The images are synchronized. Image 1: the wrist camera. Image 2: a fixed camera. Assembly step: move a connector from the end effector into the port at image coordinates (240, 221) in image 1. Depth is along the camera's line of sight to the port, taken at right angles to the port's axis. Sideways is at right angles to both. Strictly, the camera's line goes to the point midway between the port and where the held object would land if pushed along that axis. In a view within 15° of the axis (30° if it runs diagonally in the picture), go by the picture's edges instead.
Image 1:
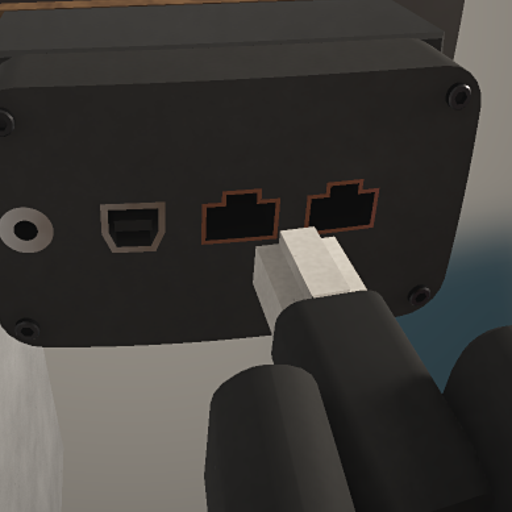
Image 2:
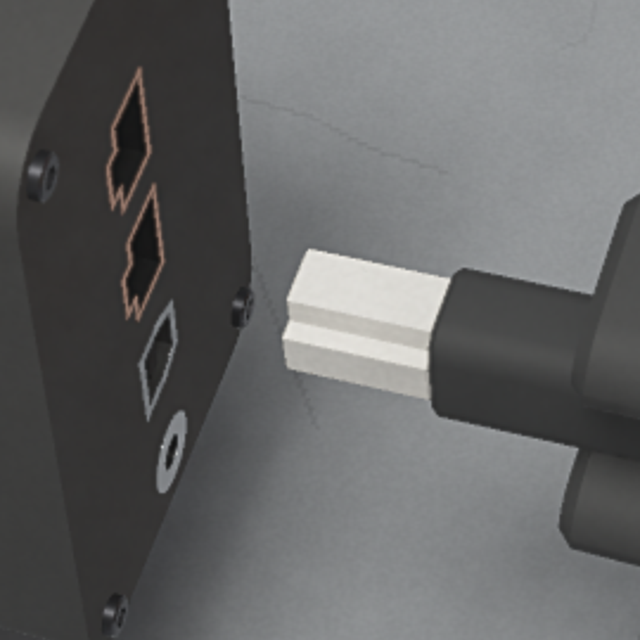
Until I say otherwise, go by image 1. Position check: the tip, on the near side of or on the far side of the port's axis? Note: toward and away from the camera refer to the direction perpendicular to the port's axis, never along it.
Near side

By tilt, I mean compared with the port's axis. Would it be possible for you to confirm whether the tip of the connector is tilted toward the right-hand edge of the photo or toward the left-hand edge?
It is tilted toward the left-hand edge.

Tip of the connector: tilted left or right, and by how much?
Left by 2°
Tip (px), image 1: [293, 259]
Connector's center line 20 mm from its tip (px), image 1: [339, 353]
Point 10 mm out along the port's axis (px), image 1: [251, 255]
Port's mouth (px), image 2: [145, 252]
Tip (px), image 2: [300, 309]
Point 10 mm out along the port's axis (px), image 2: [237, 274]
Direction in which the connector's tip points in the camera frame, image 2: [-0.94, -0.21, 0.28]
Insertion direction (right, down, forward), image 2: [-0.94, -0.23, 0.25]
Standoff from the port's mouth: 19 mm
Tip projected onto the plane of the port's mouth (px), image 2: [125, 267]
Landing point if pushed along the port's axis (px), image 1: [265, 194]

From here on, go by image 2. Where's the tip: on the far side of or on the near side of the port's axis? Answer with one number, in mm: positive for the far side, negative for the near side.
-6
